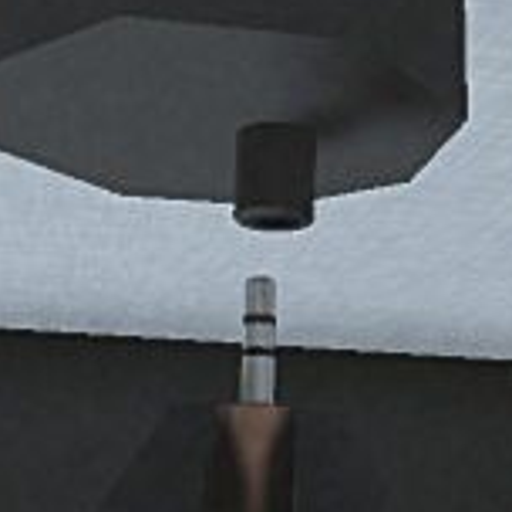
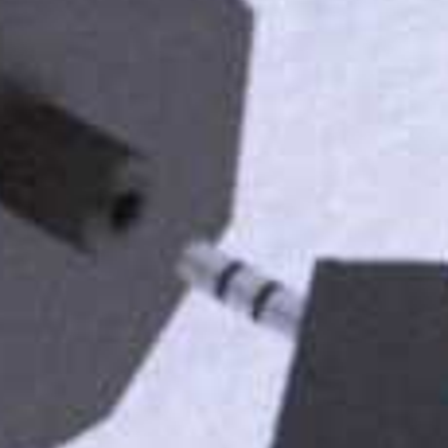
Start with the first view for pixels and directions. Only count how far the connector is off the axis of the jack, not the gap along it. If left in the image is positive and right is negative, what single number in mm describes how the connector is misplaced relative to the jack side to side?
+1 mm
